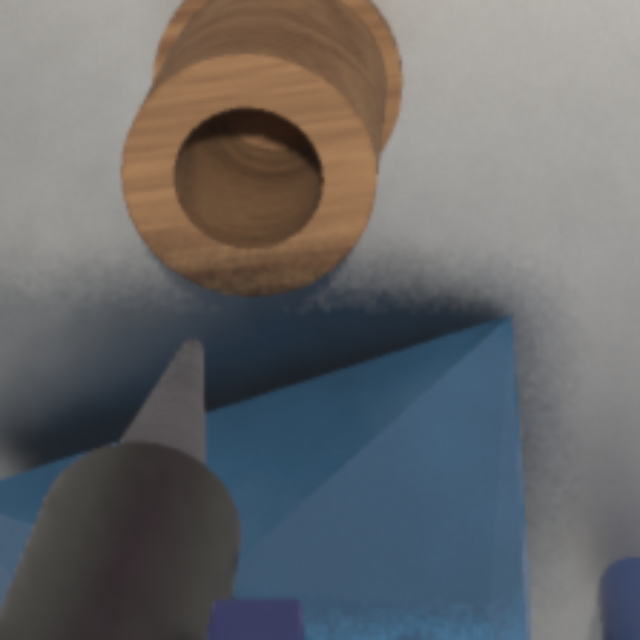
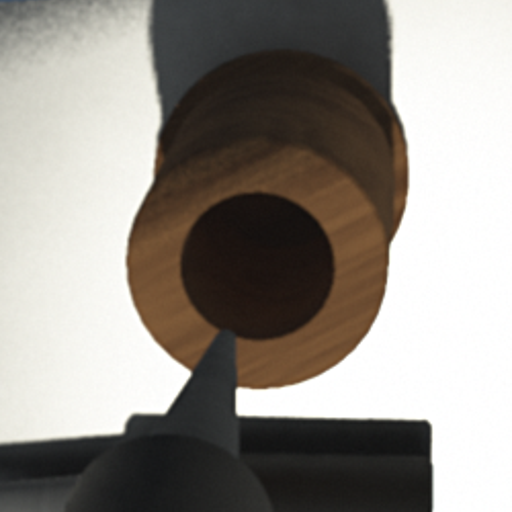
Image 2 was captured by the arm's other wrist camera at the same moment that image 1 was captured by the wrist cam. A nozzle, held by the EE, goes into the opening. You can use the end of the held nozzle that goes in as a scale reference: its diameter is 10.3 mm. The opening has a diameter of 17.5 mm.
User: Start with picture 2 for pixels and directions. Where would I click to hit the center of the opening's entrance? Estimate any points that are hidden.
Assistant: [257, 266]

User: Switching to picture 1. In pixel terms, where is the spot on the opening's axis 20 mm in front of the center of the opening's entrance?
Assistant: [230, 237]

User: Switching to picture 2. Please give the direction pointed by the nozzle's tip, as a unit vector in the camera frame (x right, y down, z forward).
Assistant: [-0.02, -0.27, 0.96]

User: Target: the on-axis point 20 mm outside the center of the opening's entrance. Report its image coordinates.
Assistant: [242, 321]

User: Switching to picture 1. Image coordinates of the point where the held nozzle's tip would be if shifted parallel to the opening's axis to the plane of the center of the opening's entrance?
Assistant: [235, 213]

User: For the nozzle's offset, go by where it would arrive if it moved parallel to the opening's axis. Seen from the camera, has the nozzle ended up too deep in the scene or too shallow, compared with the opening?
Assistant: Too deep

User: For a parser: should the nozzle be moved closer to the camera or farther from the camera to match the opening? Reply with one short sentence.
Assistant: It should be moved closer to the camera.

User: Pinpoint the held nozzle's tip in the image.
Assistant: [192, 348]

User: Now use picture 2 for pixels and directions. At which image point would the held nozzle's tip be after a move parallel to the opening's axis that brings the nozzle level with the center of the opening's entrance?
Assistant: [259, 227]

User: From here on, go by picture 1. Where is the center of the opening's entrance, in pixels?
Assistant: [248, 179]

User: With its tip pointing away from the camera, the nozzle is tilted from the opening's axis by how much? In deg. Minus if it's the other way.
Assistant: 2

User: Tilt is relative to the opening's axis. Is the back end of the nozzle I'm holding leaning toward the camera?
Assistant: Yes.

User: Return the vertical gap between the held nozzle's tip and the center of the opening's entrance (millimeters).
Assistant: 40.0 mm

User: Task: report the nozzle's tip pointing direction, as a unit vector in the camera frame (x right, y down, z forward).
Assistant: [-0.02, -0.27, 0.96]

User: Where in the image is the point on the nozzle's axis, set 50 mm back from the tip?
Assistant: [122, 595]

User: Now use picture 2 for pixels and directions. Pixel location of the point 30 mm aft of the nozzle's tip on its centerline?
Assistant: [186, 474]

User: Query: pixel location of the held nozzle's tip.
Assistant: [225, 340]

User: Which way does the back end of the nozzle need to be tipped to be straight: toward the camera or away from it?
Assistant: The back end needs to be tipped toward the camera.
